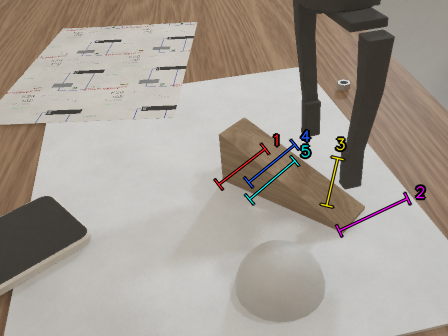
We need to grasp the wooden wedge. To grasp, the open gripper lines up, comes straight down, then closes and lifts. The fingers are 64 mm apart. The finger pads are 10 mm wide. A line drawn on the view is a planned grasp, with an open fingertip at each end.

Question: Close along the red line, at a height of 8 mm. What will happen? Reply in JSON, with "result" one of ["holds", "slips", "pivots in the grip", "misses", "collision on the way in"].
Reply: {"result": "holds"}
